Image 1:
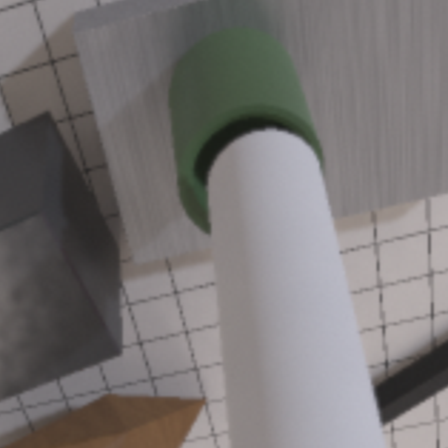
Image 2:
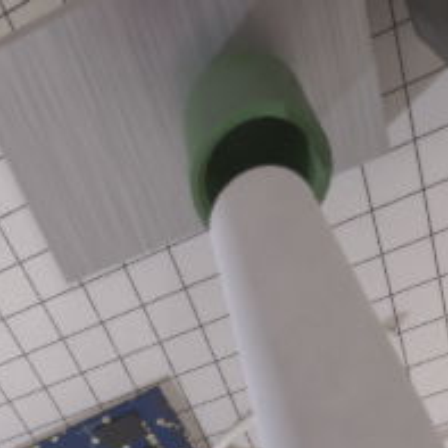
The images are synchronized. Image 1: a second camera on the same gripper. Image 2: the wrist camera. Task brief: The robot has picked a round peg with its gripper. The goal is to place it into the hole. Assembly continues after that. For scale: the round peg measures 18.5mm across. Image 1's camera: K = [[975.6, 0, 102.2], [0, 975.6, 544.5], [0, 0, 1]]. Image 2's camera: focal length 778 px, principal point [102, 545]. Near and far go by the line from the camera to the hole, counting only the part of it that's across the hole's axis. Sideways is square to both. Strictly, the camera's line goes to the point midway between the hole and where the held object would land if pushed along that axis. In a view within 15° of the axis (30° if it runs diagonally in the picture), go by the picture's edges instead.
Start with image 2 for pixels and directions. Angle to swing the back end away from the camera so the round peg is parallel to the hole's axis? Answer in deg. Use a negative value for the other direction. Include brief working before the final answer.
Tip at [261, 217]
50 mm back along its center line: [315, 364]
If it were straight, that would be at [304, 373]
The difference has a component of 4.8 px closer to the camera
At about 6.29 px/mm, that's 4.8 / 6.29 = 0.8 mm
Its back end leans asin(0.8 / 50) = 1° that way, so its tip points farther from the camera
Answer: 1
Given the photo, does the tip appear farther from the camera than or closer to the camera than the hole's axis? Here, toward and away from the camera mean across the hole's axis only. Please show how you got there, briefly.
Image 2: tip at [261, 217], hole at [260, 178]
Image 1: tip at [262, 179], hole at [250, 177]
Let g be the gap along the axis, d the offset away from image 2's camera, and s the offset to the right in image 2
s ≈ -1.8 mm
In image 2 it looks 6.0 mm out along the axis: 0.37 g + 0.93 d + 0.01 s = 6.0
In image 1 it looks 0.7 mm out along the axis: 0.48 g - 0.88 d - 0.04 s = 0.7
Solving: g = 7.6 mm, d = 3.4 mm
Answer: farther
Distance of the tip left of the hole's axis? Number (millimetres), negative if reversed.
1.8
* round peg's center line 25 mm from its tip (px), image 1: [276, 264]
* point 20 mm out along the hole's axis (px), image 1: [263, 238]
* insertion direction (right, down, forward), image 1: [0.00, -0.74, 0.67]
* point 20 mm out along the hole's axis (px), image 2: [274, 225]
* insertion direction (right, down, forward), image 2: [0.03, -0.71, 0.70]
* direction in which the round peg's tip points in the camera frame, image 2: [0.00, -0.69, 0.72]
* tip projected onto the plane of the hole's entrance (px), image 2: [256, 200]
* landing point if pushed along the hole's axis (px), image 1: [257, 157]
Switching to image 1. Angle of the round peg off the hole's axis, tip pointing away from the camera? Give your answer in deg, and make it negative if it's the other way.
-1
